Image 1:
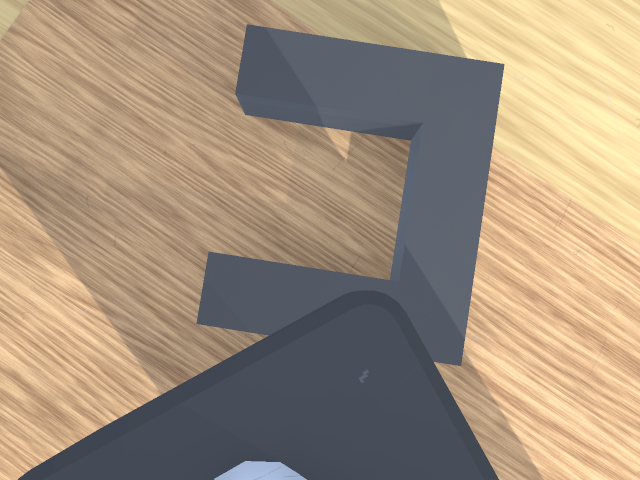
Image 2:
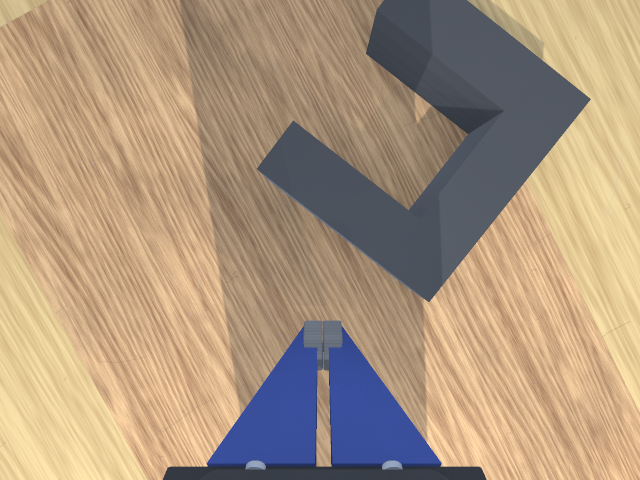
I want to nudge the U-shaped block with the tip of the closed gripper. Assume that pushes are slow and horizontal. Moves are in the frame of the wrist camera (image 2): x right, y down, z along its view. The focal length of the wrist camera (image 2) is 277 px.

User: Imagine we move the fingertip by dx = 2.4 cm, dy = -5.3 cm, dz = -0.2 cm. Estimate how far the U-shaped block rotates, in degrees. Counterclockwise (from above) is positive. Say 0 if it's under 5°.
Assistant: 0

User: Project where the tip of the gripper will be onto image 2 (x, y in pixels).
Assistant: (372, 217)

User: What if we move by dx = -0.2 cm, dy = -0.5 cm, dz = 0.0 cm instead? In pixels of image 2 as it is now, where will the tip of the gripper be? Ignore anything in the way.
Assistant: (318, 314)

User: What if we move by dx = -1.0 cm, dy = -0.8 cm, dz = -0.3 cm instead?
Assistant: (302, 310)

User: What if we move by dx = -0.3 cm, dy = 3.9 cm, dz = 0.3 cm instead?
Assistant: (316, 401)
